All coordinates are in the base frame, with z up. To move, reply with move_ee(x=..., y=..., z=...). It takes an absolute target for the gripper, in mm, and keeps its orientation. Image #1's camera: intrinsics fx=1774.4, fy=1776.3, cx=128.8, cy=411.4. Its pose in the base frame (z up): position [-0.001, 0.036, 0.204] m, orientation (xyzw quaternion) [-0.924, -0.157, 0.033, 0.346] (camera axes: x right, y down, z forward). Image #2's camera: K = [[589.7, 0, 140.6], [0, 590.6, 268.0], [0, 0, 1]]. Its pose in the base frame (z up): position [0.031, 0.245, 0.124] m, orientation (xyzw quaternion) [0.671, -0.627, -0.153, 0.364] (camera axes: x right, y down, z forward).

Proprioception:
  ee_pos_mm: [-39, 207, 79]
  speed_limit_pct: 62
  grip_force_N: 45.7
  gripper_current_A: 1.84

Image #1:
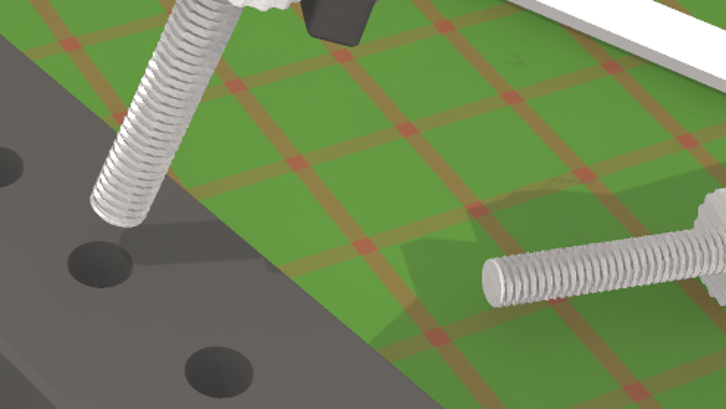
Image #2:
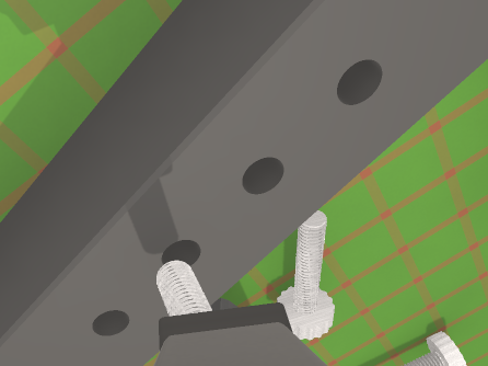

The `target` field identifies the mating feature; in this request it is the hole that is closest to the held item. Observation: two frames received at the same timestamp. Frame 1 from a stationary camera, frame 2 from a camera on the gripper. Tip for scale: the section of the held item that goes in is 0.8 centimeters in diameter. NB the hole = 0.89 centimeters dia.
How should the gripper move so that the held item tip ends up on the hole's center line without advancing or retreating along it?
move_ee(x=-40, y=203, z=79)
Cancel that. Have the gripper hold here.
move_ee(x=-39, y=207, z=79)
